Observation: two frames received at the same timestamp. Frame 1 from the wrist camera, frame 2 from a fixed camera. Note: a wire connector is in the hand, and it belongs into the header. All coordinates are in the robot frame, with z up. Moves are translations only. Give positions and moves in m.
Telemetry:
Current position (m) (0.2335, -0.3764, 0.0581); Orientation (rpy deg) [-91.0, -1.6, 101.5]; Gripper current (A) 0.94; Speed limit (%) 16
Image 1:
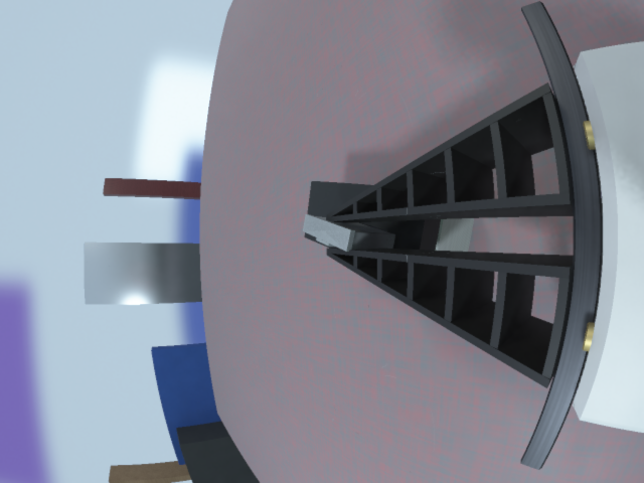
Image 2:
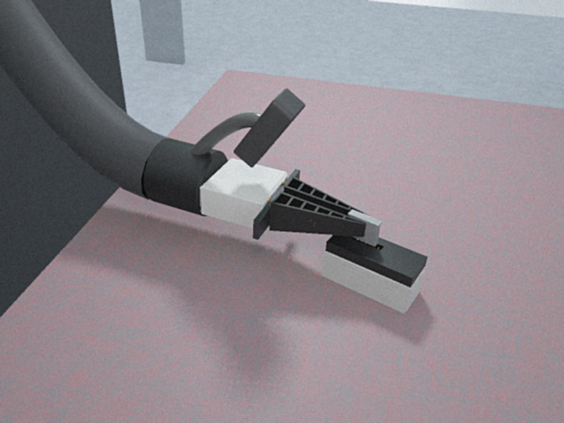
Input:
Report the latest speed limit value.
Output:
16%
